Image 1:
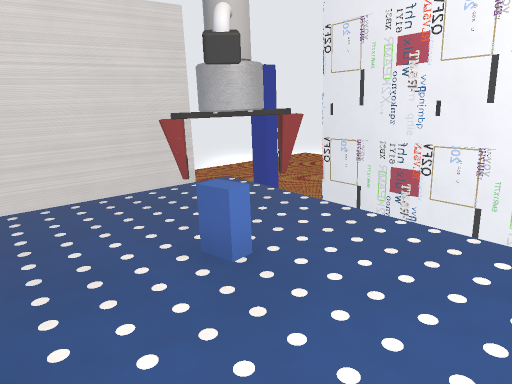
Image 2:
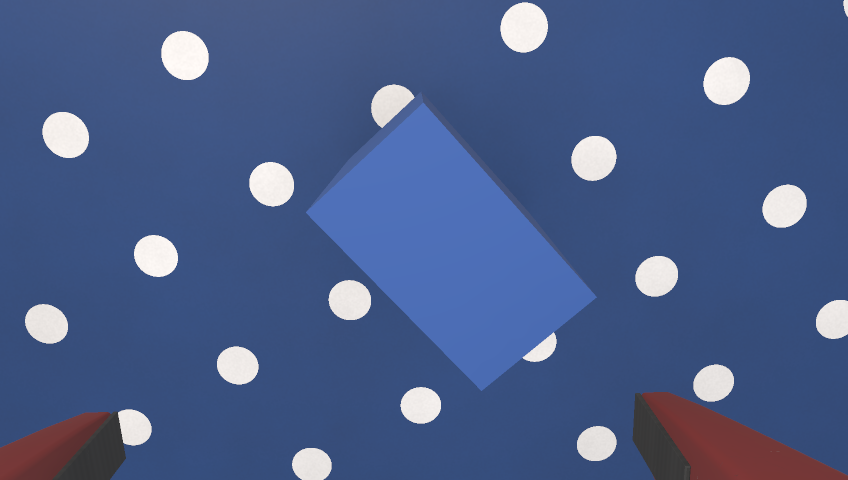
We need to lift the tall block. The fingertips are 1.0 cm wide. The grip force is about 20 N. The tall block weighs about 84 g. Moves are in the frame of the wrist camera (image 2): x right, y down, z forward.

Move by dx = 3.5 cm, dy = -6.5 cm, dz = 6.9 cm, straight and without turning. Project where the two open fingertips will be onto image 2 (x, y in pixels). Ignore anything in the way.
(351, 146) and (675, 134)

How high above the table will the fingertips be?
-1.0 cm

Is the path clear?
No

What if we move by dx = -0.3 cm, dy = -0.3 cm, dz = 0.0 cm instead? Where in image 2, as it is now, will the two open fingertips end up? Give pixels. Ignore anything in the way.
(108, 417) and (620, 399)

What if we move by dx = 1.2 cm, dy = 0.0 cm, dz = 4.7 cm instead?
(253, 380) and (620, 366)

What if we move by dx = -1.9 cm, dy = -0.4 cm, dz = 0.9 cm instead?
(52, 399) and (525, 382)

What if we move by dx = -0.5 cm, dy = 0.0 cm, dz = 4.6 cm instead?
(186, 380) and (555, 367)

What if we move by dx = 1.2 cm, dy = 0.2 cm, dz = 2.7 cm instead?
(229, 406) and (647, 391)

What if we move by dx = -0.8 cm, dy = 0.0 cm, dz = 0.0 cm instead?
(76, 435) and (589, 417)

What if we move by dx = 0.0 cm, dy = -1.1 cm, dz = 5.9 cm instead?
(222, 331) and (563, 319)
